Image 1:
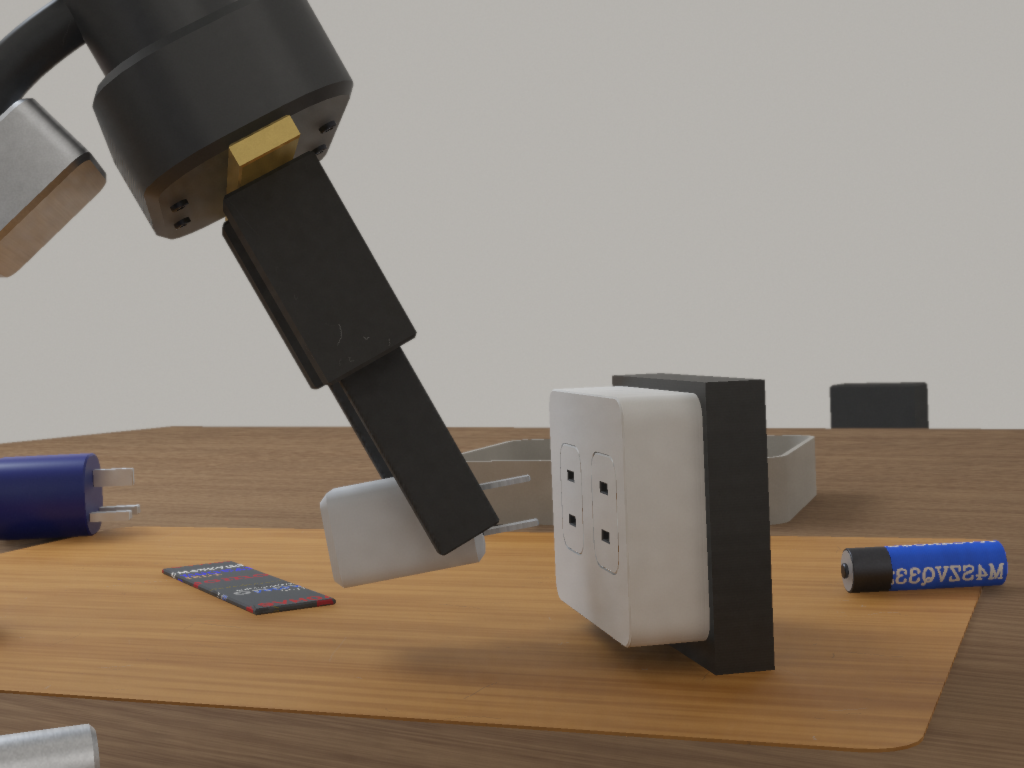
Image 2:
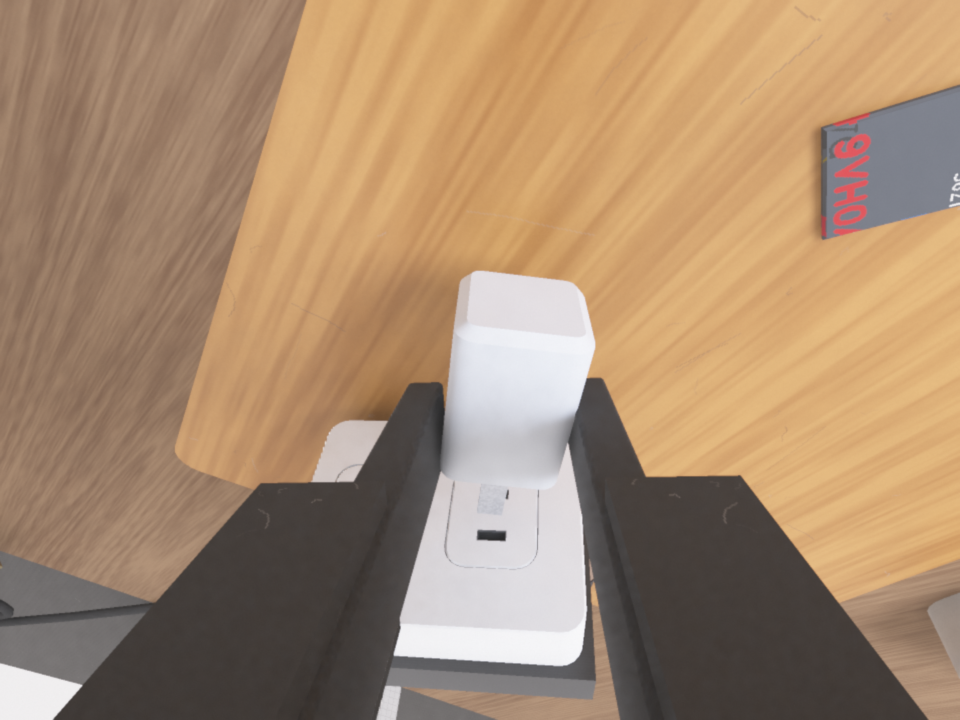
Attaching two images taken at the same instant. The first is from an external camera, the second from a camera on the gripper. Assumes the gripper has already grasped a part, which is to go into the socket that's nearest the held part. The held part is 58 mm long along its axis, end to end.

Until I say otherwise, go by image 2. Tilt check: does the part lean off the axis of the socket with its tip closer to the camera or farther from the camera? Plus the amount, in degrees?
Closer, 7 degrees

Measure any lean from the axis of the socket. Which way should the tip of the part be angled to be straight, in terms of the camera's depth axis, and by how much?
Away from the camera, 7°
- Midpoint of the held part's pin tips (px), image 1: (534, 499)
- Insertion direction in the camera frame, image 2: [0.07, 0.73, 0.68]
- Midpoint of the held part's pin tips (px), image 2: (489, 493)

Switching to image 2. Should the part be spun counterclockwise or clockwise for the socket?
Clockwise

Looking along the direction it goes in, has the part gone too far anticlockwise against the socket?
Yes
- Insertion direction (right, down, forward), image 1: [0.98, -0.05, 0.21]
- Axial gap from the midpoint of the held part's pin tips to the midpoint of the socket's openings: 11 mm
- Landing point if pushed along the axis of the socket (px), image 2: (492, 515)

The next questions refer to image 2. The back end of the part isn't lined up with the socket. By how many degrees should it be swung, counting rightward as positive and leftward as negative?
-12°
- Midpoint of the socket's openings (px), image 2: (493, 514)
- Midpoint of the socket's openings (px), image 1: (571, 498)
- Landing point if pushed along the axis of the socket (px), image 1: (571, 497)
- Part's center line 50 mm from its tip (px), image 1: (360, 533)

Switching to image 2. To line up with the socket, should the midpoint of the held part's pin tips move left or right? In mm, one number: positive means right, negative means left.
0
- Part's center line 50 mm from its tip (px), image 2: (519, 335)
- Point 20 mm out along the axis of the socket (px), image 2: (488, 471)
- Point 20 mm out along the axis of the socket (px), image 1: (502, 502)
